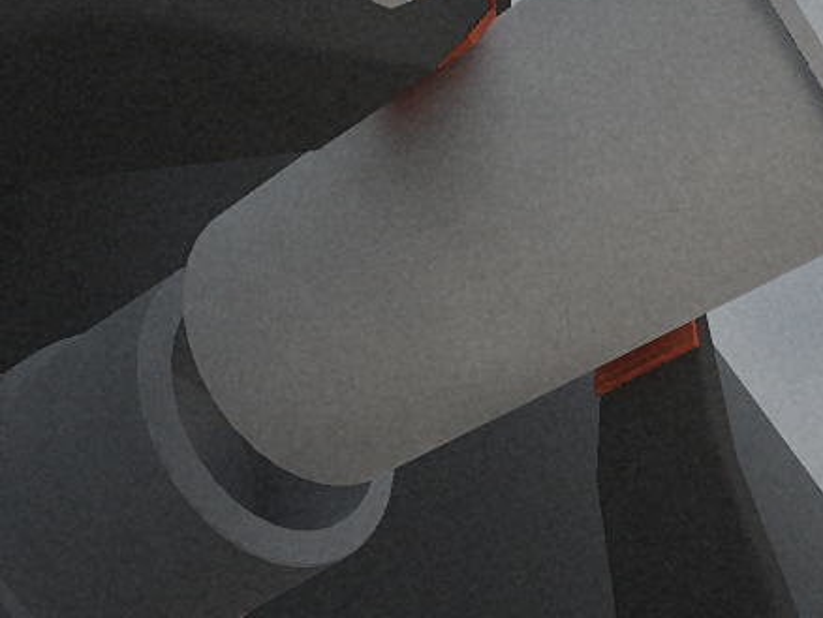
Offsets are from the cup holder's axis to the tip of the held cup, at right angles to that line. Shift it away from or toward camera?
Away
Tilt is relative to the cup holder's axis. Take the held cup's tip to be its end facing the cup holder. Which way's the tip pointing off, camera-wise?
Away from the camera.
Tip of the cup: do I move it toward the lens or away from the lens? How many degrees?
Toward the lens, 5°
